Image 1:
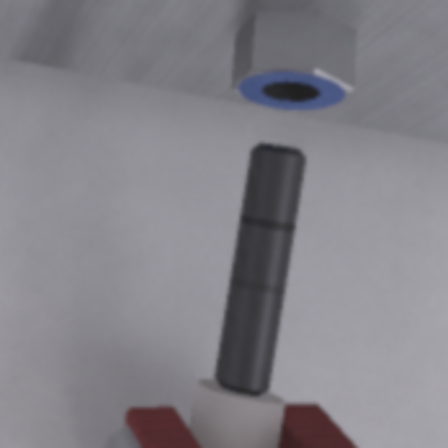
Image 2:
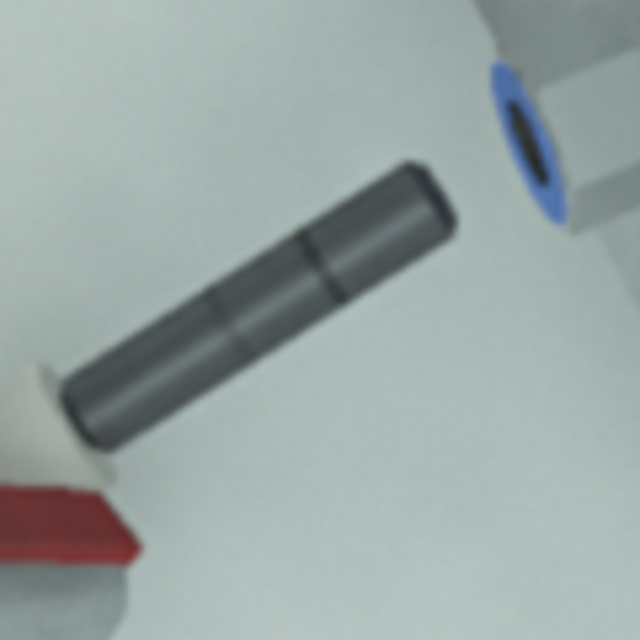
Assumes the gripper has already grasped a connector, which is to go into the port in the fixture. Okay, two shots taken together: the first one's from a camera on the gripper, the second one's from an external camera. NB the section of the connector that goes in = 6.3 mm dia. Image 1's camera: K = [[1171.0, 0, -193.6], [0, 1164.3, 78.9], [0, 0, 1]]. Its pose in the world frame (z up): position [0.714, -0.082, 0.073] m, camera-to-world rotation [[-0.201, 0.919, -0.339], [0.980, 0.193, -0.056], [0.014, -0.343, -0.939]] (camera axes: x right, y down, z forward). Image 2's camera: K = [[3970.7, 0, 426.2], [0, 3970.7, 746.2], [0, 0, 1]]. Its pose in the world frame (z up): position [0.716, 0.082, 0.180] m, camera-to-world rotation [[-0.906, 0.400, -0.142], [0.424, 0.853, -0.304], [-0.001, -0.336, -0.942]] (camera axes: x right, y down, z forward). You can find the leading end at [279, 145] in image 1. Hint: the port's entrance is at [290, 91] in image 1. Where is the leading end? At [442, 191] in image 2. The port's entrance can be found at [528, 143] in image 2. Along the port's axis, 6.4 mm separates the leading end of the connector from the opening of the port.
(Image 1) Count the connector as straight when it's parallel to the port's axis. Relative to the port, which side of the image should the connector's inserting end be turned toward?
Left
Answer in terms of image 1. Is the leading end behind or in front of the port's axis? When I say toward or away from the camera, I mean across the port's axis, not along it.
behind
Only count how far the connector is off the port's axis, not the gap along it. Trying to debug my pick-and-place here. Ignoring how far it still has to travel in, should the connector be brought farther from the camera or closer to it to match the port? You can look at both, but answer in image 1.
Closer
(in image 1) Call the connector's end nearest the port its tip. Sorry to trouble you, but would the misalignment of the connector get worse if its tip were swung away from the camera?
No
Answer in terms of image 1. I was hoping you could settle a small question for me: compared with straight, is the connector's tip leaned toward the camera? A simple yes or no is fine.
Yes
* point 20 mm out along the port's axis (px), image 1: [280, 251]
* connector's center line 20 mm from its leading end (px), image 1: [253, 309]
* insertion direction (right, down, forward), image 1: [0.20, -0.92, 0.34]
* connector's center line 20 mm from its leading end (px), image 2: [197, 346]
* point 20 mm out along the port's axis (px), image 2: [259, 256]
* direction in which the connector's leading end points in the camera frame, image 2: [0.84, -0.51, -0.16]
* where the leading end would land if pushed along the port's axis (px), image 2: [527, 156]
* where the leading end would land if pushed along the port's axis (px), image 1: [283, 96]
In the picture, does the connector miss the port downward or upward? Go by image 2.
It misses downward in the picture.
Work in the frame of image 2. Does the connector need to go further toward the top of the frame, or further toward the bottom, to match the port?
Further toward the top
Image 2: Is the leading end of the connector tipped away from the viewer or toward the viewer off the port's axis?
toward
